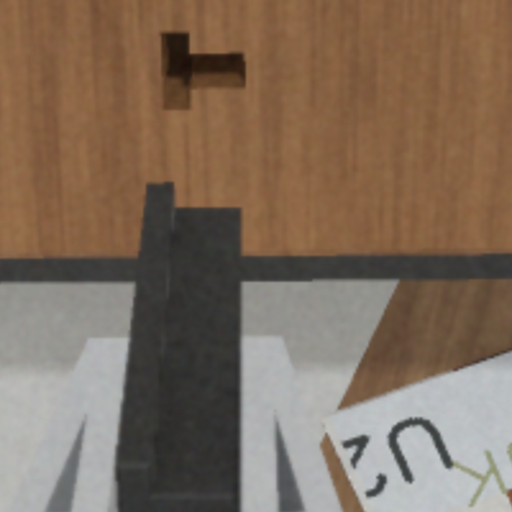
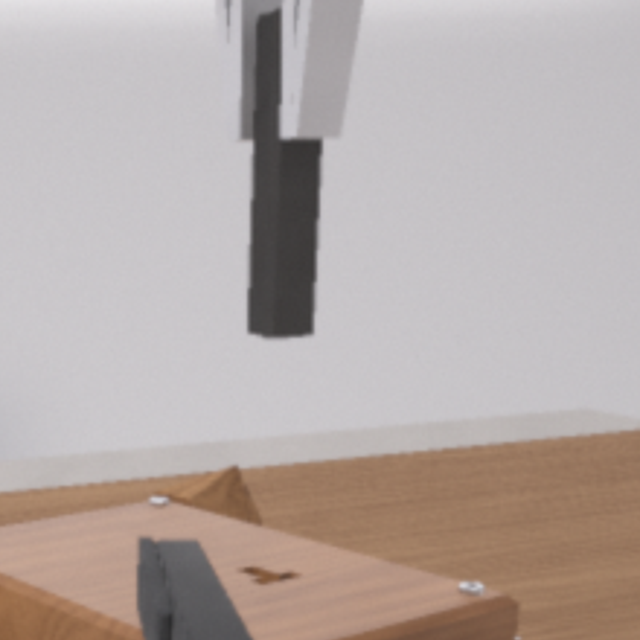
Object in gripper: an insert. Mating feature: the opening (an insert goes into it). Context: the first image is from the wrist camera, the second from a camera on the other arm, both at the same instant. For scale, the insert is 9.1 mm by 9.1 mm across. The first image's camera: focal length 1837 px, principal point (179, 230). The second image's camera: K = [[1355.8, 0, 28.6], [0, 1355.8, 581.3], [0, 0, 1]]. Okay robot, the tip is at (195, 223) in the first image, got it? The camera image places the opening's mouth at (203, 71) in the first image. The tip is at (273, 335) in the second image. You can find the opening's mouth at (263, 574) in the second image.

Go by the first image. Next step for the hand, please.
It's lined up and straight, so guide it straight in.
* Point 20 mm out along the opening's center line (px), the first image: (199, 137)
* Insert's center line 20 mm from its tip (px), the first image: (190, 321)
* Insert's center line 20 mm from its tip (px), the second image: (278, 210)
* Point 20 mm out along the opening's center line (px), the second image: (267, 460)
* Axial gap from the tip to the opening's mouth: 41 mm
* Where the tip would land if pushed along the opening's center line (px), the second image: (264, 573)
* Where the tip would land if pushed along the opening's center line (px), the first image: (203, 73)

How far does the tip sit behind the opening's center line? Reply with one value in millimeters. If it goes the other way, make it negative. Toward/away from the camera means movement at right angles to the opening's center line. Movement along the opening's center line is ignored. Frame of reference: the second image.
0
